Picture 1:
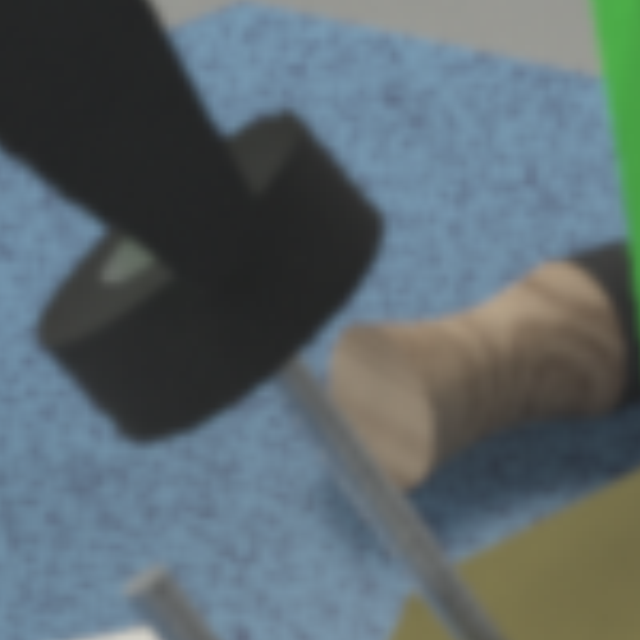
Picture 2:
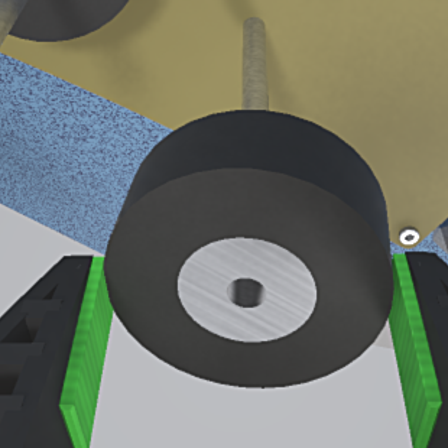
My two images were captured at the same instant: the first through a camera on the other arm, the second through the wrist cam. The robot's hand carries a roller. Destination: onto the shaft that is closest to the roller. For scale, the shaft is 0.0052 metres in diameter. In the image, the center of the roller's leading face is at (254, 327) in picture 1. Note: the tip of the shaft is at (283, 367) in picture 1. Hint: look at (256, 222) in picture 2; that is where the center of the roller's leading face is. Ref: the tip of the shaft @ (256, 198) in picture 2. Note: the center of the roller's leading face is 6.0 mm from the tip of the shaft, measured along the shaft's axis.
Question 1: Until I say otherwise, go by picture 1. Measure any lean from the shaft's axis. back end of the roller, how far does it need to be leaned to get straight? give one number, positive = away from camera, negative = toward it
+6°
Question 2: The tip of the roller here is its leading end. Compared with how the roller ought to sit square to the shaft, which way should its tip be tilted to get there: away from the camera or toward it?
Toward it
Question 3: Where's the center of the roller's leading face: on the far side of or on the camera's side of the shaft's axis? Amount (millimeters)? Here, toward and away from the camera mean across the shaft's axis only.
0.0 mm
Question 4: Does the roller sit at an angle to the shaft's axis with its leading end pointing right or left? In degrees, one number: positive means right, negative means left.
+5
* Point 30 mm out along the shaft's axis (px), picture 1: (137, 164)
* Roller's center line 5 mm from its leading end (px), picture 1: (228, 297)
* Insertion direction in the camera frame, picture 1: [0.58, 0.81, 0.08]
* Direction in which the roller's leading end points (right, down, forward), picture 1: [0.64, 0.75, 0.18]
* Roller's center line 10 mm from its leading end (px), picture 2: (250, 263)
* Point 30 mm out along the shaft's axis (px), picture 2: (258, 343)
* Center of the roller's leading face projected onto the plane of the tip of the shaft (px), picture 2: (256, 198)
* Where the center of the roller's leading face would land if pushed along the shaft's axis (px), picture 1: (283, 367)
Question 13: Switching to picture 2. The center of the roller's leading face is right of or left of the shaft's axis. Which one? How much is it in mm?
0.0 mm
